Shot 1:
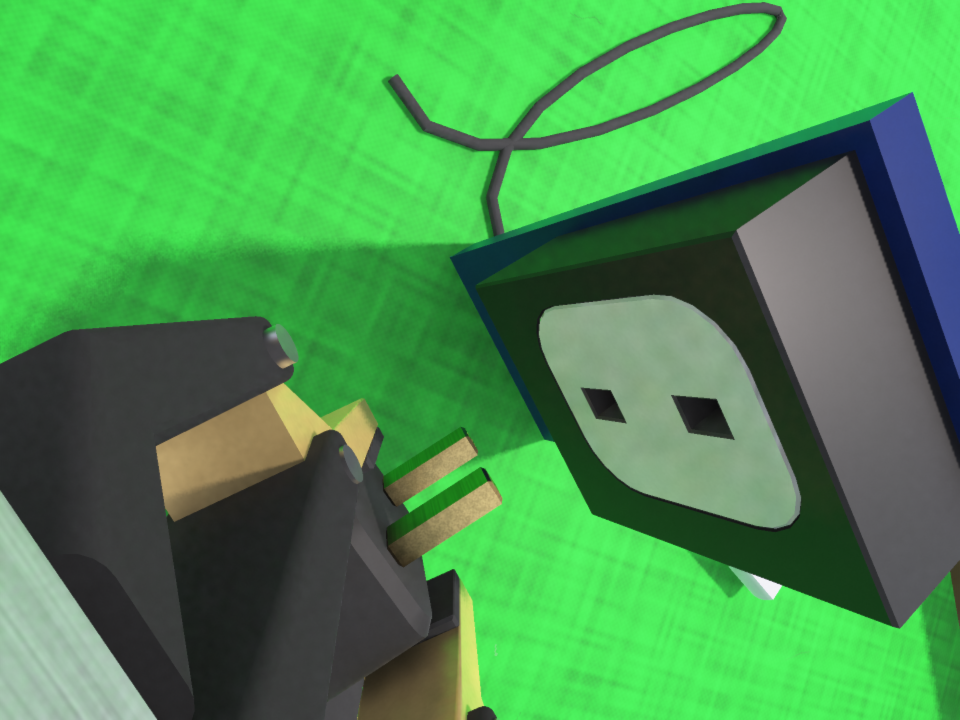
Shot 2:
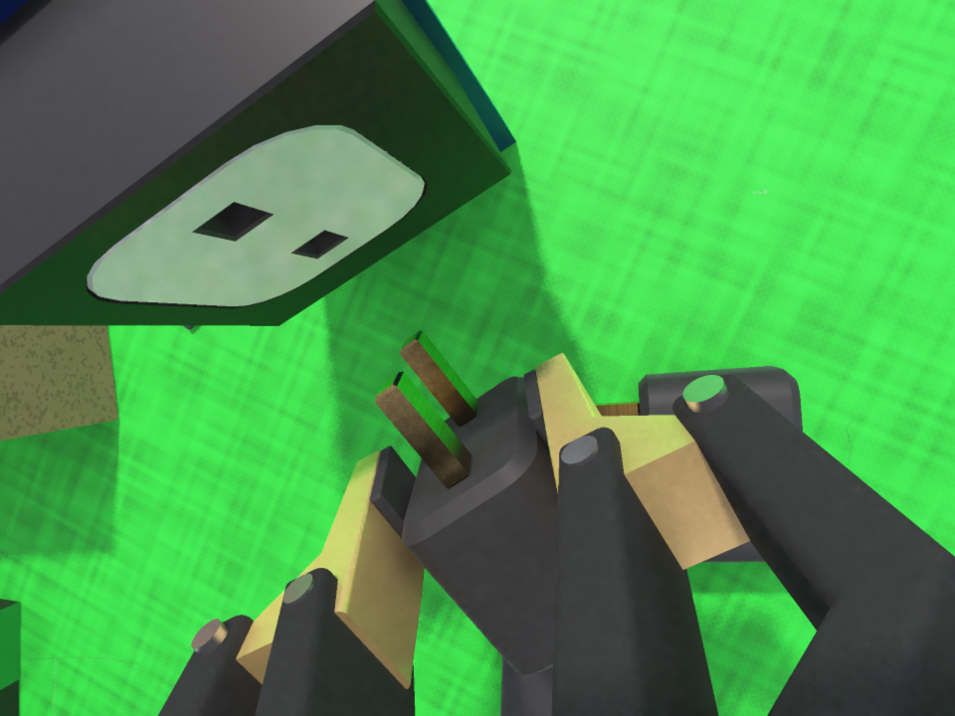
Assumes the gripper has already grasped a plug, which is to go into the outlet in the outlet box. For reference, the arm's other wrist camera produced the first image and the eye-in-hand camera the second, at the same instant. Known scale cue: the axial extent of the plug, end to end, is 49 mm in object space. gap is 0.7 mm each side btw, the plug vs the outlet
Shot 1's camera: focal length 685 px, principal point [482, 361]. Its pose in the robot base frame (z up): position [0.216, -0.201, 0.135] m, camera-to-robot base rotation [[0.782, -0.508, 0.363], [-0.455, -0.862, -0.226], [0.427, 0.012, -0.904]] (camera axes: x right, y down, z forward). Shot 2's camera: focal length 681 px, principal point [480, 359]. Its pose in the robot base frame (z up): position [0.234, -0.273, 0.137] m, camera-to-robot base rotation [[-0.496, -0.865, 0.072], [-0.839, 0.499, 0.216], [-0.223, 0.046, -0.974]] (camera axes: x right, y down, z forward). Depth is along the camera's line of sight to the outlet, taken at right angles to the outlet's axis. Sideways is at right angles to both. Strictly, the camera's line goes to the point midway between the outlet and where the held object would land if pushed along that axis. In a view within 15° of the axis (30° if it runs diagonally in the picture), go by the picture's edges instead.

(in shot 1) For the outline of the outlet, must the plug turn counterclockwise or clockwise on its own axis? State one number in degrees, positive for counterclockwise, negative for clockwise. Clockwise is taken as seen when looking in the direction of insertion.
0

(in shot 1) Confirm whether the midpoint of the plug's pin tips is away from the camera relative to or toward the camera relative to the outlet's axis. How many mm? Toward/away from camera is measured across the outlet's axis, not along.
away, 18 mm

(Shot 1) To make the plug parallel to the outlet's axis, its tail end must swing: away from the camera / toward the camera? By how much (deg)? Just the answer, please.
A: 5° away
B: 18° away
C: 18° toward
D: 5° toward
C

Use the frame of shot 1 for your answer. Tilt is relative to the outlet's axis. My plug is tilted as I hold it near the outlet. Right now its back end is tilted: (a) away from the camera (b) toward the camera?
a
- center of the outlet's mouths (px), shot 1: [647, 410]
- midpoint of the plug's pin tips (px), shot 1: [481, 458]
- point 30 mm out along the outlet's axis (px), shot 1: [486, 534]
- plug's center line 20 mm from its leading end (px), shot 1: [375, 526]
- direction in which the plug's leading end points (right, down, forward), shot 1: [0.84, -0.54, 0.04]
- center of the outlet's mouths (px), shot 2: [283, 235]
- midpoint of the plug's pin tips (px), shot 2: [399, 359]
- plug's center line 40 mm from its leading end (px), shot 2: [545, 540]
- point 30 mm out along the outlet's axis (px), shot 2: [394, 435]
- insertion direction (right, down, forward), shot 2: [-0.50, -0.87, 0.07]
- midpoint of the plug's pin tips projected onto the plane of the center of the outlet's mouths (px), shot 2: [340, 255]
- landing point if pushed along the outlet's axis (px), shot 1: [569, 395]

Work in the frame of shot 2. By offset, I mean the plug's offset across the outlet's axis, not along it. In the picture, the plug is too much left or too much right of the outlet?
Too much right

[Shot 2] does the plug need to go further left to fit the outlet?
yes
